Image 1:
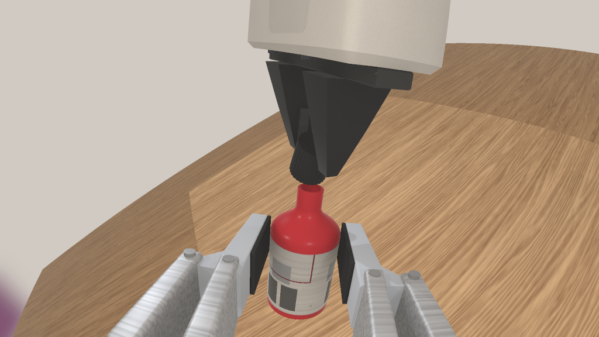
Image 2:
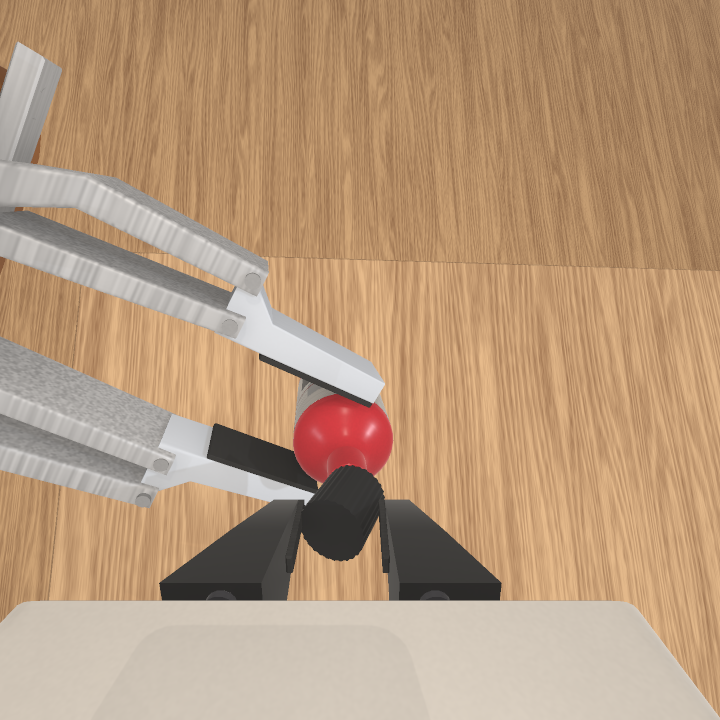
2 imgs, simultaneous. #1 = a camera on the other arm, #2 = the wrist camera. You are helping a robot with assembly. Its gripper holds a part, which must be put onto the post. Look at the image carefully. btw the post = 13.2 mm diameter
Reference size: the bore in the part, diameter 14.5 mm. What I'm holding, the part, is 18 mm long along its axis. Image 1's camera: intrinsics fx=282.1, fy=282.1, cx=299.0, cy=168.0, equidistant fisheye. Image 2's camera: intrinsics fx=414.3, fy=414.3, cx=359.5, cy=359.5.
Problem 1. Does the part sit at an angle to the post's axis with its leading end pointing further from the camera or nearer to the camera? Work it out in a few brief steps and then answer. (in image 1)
If it were straight, the part would be seen about 71° from end-on
It's seen about 47° from end-on
Its rear end leans 71 - 47 = 24° nearer to the camera, so its leading end points further from the camera
=> Further
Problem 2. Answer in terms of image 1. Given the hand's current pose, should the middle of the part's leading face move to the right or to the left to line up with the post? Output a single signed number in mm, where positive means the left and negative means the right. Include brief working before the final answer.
Leading end at (307, 171), post at (311, 187)
Gap along the axis ≈ 8.4 mm
Pushed straight on, it lands at (306, 187)
Its miss has a component of 5.1 px to the left
Scale that way ≈ 2.01 px/mm
Offset = 5.1 / 2.01 = 2.5 mm
=> -2.5
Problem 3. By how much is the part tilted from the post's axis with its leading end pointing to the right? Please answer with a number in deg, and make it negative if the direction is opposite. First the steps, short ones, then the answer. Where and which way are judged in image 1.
Leading end at (307, 171)
10 mm back along its center line: (313, 156)
If it were straight, that would be at (309, 151)
The difference has a component of 3.8 px to the right
At about 2.13 px/mm, that's 3.8 / 2.13 = 1.8 mm
Its rear end leans asin(1.8 / 10) = 10° that way, so its leading end points to the left
=> -10
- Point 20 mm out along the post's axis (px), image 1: (315, 148)
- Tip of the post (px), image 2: (348, 482)
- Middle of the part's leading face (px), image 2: (355, 492)
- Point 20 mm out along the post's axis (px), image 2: (353, 526)
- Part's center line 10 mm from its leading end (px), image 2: (342, 513)
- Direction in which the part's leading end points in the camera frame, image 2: [0.35, -0.26, 0.90]
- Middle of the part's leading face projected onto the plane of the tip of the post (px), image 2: (352, 476)
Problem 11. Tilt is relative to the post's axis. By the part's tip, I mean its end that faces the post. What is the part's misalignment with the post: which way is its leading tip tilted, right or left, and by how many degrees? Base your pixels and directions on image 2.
Right, 26 degrees
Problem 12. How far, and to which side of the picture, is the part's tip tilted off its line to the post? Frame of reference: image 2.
26° to the right
